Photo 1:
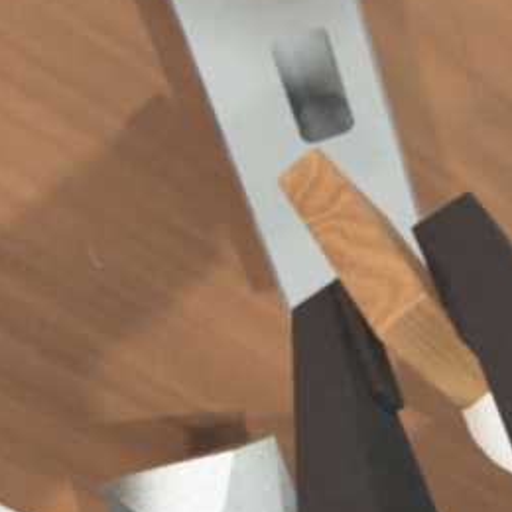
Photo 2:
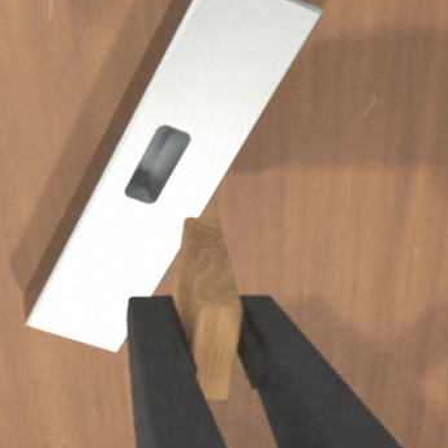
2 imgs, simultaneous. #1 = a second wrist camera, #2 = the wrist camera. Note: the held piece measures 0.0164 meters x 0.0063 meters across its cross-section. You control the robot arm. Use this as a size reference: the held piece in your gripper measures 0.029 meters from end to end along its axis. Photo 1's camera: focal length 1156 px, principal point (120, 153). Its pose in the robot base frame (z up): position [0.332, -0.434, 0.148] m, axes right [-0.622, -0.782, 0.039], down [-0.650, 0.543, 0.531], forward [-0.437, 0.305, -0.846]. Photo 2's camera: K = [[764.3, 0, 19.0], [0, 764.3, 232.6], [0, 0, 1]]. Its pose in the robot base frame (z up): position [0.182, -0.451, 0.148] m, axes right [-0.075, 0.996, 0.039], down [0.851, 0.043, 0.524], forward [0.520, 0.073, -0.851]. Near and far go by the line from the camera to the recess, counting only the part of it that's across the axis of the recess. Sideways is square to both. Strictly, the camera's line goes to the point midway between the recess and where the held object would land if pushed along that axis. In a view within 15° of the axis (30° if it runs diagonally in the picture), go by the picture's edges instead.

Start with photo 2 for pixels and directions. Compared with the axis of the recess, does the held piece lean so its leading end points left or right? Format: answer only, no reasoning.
Right
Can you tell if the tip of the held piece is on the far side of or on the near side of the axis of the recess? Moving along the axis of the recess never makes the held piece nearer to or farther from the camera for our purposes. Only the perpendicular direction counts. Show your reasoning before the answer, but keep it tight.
Photo 2: leading end at (196, 257), recess at (156, 165)
Photo 1: leading end at (333, 200), recess at (313, 87)
Let g be the gap along the axis, d the offset away from photo 2's camera, and s the offset to the right in photo 2
s ≈ 0.0 mm
In photo 2 it looks 17.7 mm out along the axis: 0.49 g + 0.87 d = 17.7
In photo 1 it looks 13.3 mm out along the axis: 0.52 g - 0.6 d + 0.61 s = 13.3
Solving: g = 29.7 mm, d = 3.6 mm
So: Far side
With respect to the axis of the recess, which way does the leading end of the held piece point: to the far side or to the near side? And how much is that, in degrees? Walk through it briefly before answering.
Leading end at (196, 257)
20 mm back along its center line: (207, 319)
If it were straight, that would be at (226, 328)
The difference has a component of 14.2 px to the near side
At about 4.95 px/mm, that's 14.2 / 4.95 = 2.9 mm
Its tail end leans asin(2.9 / 20) = 8° that way, so its leading end points to the far side
So: Far side, 8 degrees
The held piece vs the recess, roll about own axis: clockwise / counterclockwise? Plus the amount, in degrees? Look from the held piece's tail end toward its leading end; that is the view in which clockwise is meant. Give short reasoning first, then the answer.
Across its leading end, its midline runs from (180, 256) to (211, 258)
Matched to the recess, that would run from (182, 251) to (209, 263)
So it's rolled about 21° counterclockwise
So: Counterclockwise, 21 degrees
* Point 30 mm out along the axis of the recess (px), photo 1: (359, 209)
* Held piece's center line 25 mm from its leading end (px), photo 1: (426, 329)
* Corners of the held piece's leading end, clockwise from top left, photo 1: (277, 178), (313, 147), (387, 221), (352, 250)
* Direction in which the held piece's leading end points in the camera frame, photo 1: [-0.21, -0.48, 0.85]
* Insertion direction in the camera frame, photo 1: [-0.04, -0.53, 0.85]
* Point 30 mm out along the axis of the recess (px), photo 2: (189, 242)
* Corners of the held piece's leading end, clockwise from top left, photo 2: (185, 217), (217, 219), (205, 296), (175, 293)
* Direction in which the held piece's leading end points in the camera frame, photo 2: [0.12, -0.45, 0.89]
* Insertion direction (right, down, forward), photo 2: [-0.04, -0.52, 0.85]
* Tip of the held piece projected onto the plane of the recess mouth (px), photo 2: (162, 179)
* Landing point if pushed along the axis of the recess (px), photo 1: (291, 79)
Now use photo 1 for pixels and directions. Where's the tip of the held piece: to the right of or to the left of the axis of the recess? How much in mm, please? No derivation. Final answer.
Left, 2.5 mm
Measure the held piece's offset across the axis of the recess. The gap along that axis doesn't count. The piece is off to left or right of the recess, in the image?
Left
